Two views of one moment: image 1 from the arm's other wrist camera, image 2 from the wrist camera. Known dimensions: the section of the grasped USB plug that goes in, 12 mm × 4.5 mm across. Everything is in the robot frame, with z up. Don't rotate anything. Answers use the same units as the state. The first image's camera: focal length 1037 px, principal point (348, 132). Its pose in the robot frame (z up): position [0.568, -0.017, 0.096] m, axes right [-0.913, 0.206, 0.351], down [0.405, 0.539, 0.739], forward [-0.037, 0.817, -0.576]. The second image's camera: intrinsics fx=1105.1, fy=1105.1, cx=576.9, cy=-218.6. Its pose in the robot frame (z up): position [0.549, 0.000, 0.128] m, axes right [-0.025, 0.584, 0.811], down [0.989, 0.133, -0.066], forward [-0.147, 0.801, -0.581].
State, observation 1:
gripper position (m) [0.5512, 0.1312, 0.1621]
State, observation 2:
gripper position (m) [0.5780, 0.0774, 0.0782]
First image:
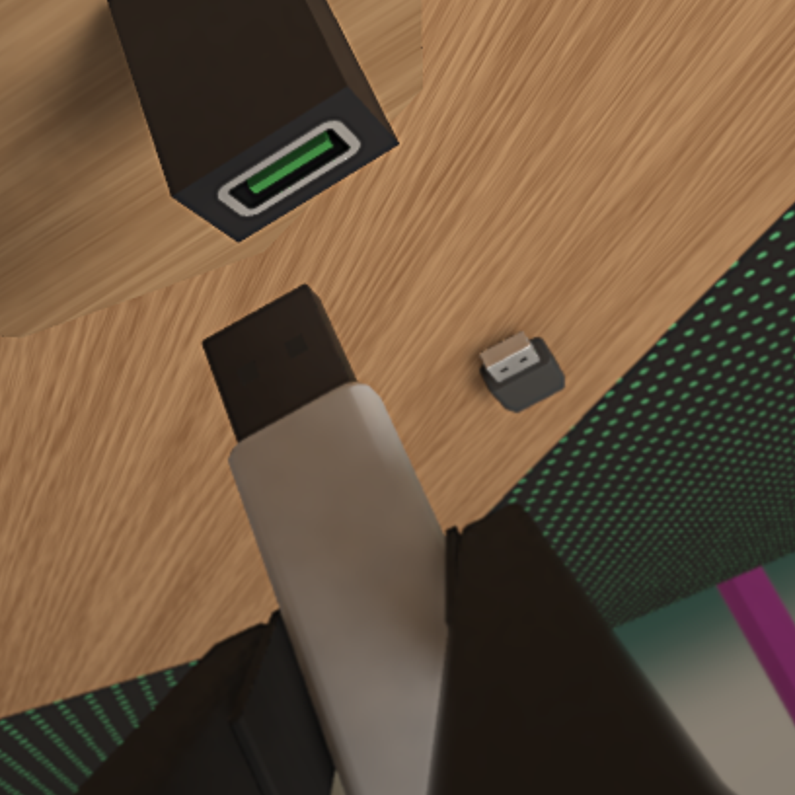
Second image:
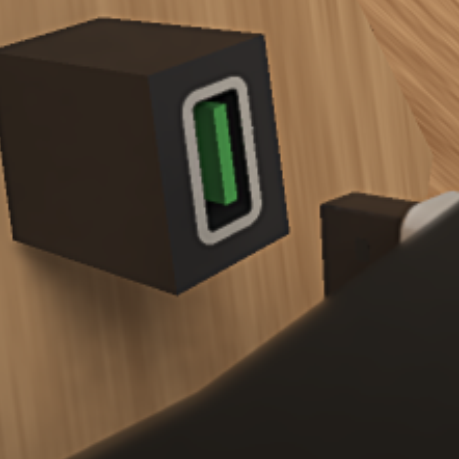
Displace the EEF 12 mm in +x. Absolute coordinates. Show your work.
Now at [0.5780, 0.0774, 0.0782]
Move by [0.0120, 0.0000, 0.0000]
x: 0.5780 + 0.0120 = 0.5900
y: 0.0774 + 0.0000 = 0.0774
z: 0.0782 + 0.0000 = 0.0782
Answer: [0.5900, 0.0774, 0.0782]
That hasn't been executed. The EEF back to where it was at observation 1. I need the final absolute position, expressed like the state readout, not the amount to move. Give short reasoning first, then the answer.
Now at [0.5780, 0.0774, 0.0782]
Move by [-0.0268, 0.0538, 0.0839]
x: 0.5780 - 0.0268 = 0.5512
y: 0.0774 + 0.0538 = 0.1312
z: 0.0782 + 0.0839 = 0.1621
Answer: [0.5512, 0.1312, 0.1621]
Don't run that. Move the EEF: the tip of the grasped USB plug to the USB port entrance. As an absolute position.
[0.5694, 0.0722, 0.0666]
